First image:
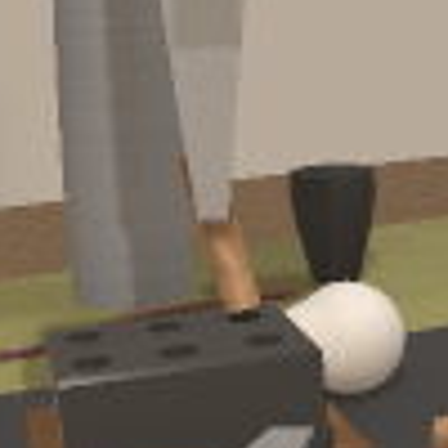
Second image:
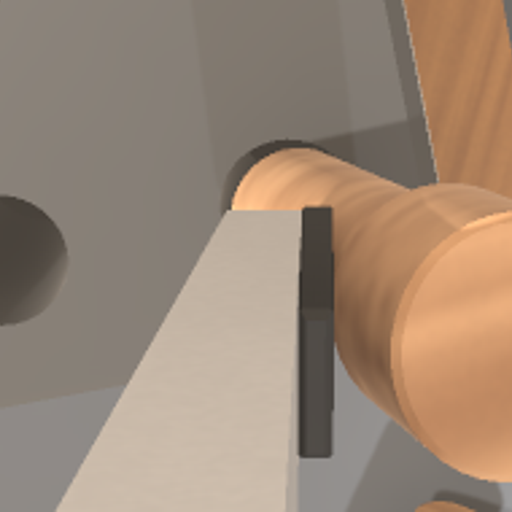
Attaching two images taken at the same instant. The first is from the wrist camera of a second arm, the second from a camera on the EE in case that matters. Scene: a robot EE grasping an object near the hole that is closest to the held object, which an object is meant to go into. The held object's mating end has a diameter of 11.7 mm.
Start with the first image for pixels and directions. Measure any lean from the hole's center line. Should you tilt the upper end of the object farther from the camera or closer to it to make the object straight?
closer
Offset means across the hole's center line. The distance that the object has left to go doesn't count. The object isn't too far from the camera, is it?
Yes, it is.
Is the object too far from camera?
Yes
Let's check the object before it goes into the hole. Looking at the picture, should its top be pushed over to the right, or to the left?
Right
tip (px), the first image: (243, 309)
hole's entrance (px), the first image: (244, 316)
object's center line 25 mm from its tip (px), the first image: (222, 234)
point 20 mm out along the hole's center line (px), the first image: (239, 255)
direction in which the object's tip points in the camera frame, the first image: [0.28, 0.96, 0.00]
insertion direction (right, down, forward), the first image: [0.01, 0.98, 0.21]
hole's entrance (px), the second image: (288, 205)
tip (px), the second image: (297, 216)
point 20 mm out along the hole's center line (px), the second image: (283, 300)
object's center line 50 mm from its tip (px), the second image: (507, 339)
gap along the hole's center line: 2 mm
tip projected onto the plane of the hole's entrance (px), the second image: (297, 207)
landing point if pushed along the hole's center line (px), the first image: (244, 316)
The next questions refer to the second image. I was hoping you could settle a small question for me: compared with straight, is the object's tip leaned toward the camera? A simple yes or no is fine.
No
